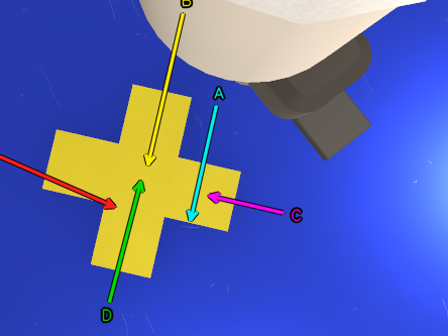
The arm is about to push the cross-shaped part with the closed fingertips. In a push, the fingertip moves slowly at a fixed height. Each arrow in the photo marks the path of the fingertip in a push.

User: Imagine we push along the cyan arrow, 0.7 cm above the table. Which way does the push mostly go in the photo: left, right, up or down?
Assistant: down

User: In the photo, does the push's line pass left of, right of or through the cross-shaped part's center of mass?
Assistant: Right of it

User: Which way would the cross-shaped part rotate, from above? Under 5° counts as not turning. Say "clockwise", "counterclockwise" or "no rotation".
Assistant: clockwise
